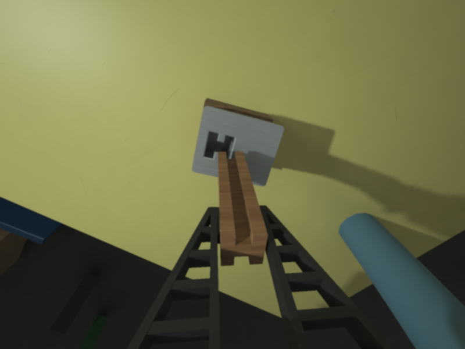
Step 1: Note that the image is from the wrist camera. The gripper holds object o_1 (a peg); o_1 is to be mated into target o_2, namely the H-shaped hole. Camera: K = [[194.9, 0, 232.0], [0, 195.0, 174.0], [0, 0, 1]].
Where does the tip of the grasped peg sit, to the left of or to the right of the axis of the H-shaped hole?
Right

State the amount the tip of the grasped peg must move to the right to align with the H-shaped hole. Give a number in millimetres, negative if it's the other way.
-9

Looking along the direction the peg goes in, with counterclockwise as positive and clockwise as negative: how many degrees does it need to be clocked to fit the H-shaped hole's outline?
-13.3°

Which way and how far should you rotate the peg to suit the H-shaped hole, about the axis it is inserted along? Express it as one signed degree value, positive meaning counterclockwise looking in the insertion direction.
-13.3°

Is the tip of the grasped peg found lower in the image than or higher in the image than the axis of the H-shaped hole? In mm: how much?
Lower, 12 mm

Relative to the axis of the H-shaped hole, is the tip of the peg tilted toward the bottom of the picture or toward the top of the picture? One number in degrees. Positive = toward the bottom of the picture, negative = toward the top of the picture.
-11.6

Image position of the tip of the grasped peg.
(230, 162)

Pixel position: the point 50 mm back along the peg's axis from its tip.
(235, 199)

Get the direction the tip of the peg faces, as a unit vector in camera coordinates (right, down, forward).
[-0.08, -0.52, 0.85]

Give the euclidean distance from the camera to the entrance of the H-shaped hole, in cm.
17.1 cm

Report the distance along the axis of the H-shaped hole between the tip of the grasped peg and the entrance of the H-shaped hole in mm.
Can't tell exactly from nearly end-on: roughly 0 to 18 mm. A look from the side would help.

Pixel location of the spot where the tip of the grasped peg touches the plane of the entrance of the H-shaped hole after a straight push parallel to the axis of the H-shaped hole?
(229, 160)
